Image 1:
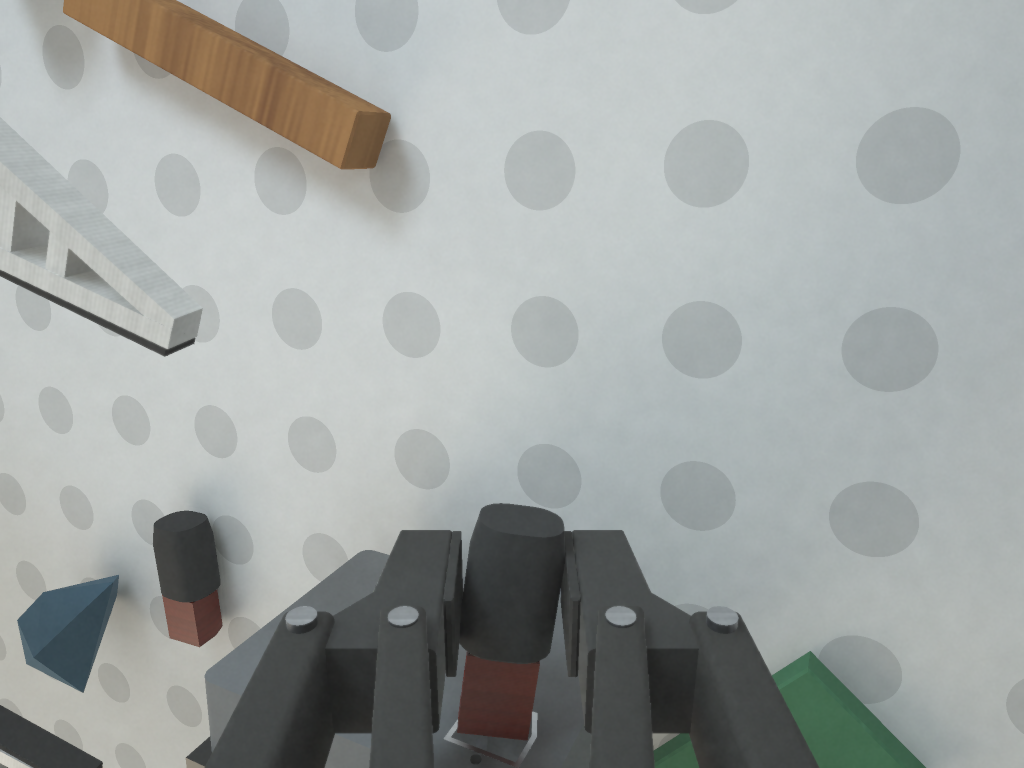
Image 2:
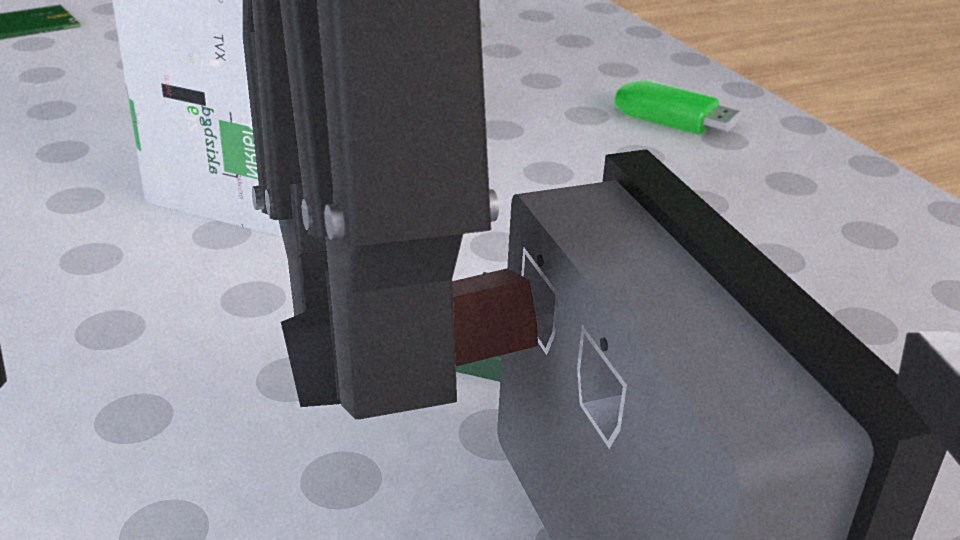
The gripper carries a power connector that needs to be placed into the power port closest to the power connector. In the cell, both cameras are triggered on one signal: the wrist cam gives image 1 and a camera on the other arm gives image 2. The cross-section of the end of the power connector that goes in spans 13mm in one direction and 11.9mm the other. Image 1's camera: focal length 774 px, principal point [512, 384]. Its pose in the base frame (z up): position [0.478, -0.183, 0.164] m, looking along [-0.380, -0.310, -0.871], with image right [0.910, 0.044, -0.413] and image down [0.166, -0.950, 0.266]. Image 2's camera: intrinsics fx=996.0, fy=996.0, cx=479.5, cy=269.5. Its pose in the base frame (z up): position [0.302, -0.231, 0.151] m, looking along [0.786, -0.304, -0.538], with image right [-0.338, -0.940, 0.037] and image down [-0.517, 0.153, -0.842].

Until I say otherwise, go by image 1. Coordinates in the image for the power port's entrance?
[497, 727]
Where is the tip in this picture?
[492, 716]
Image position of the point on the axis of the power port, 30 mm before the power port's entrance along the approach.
[503, 591]
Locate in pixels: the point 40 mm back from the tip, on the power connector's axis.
[521, 521]
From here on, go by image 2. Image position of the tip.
[524, 306]
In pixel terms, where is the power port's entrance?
[537, 304]
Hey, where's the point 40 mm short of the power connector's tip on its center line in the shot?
[292, 363]
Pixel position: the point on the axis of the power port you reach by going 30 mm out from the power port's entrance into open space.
[368, 334]
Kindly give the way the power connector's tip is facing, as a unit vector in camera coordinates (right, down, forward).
[0.95, -0.22, 0.20]
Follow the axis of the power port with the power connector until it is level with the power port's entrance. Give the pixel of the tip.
[539, 304]
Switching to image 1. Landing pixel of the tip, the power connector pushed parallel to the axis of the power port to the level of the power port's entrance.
[492, 728]
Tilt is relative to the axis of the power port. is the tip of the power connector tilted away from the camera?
no
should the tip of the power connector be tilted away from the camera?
yes
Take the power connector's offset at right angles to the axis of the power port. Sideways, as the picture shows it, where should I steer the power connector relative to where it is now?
Further right
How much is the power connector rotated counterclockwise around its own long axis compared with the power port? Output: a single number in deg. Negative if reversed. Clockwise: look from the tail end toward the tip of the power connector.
+24.4
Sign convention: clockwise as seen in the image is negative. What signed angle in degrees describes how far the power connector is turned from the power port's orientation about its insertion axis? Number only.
24.4
